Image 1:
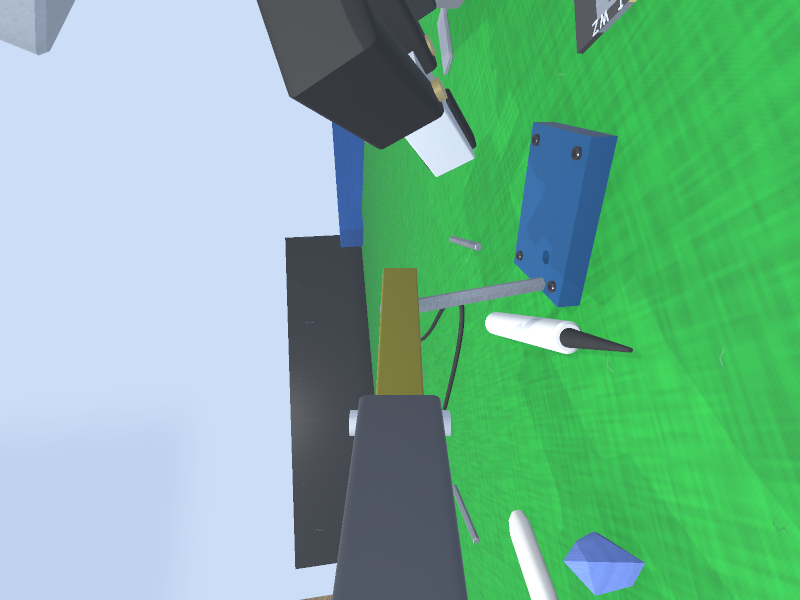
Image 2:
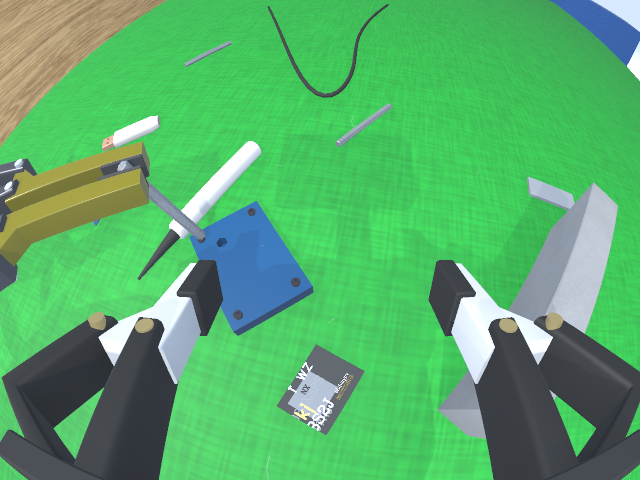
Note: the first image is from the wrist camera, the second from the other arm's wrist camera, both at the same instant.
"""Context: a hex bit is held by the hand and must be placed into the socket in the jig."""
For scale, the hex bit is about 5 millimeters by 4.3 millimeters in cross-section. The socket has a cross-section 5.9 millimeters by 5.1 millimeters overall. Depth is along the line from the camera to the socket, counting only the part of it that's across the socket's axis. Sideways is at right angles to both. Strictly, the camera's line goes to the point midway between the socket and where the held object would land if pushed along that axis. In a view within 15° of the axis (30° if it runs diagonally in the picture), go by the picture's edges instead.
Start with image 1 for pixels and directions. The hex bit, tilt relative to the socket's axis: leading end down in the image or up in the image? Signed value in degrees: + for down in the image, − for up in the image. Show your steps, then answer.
Leading end at (541, 283)
30 mm back along its center line: (466, 296)
If it were straight, that would be at (460, 289)
The difference has a component of 7.6 px down in the image
At about 2.92 px/mm, that's 7.6 / 2.92 = 2.6 mm
Its back end leans asin(2.6 / 30) = 5° that way, so its leading end points up in the image
Answer: -5

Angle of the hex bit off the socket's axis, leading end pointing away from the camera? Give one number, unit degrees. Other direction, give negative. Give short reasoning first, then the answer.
Leading end at (541, 283)
30 mm back along its center line: (466, 296)
If it were straight, that would be at (460, 289)
The difference has a component of 4.4 px towards the camera
At about 0.82 px/mm, that's 4.4 / 0.82 = 5.4 mm
Its back end leans asin(5.4 / 30) = 10° that way, so its leading end points away from the camera
Answer: +10

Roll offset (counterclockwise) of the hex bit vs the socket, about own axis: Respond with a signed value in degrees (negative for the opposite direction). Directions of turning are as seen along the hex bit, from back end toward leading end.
-12

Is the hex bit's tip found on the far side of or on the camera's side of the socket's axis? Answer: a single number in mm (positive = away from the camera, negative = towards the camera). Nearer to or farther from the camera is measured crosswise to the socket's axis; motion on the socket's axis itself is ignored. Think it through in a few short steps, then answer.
Image 1: leading end at (541, 283), socket at (545, 257)
Image 2: leading end at (201, 235), socket at (221, 242)
Let g be the gap along the axis, d the offset away from image 1's camera, and s the offset downward in image 1
s ≈ 9.4 mm
In image 1 it looks 1.7 mm out along the axis: 0.89 g + 0.45 d - 0.01 s = 1.7
In image 2 it looks -7.1 mm across the axis (right is positive): 0.92 d - 0.39 s = -7.1
Solving: g = 3.9 mm, d = -3.7 mm
Answer: -3.7
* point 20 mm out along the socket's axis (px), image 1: (493, 260)
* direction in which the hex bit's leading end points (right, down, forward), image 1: [0.94, -0.16, 0.30]
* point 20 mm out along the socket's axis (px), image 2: (208, 220)
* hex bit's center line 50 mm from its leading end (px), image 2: (137, 180)
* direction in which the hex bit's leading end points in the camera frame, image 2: [0.19, 0.40, 0.90]
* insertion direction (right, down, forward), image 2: [0.02, 0.50, 0.87]
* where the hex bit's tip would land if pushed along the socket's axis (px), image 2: (204, 239)
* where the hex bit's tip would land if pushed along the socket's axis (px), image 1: (551, 282)

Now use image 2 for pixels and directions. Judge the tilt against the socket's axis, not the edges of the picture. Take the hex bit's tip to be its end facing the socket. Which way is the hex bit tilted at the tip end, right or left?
Right

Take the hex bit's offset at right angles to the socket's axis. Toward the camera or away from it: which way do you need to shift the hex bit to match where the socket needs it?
Toward

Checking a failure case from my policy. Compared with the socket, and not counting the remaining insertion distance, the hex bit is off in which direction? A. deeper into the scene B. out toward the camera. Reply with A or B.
A
